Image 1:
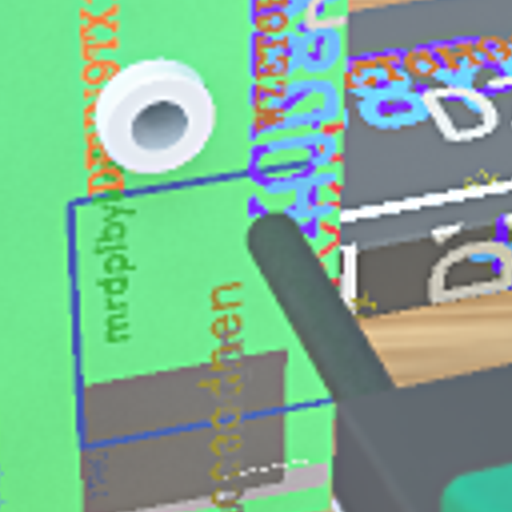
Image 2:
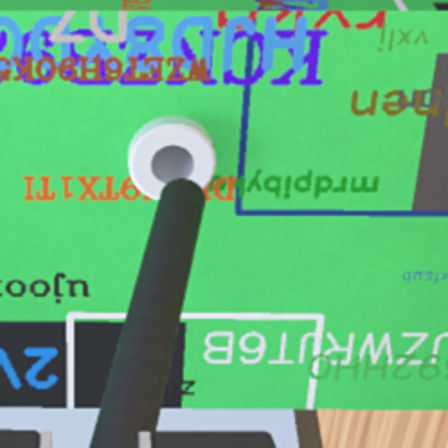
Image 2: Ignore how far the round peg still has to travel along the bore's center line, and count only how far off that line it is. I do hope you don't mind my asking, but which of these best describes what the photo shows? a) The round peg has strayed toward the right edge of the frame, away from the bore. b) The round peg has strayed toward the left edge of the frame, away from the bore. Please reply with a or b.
a

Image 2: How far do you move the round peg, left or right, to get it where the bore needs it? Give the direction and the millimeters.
0.8 mm left

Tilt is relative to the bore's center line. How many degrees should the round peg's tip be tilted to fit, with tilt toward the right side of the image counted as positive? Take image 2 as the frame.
-10°

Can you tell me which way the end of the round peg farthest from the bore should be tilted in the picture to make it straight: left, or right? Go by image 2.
Right

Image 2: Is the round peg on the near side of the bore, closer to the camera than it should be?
Yes
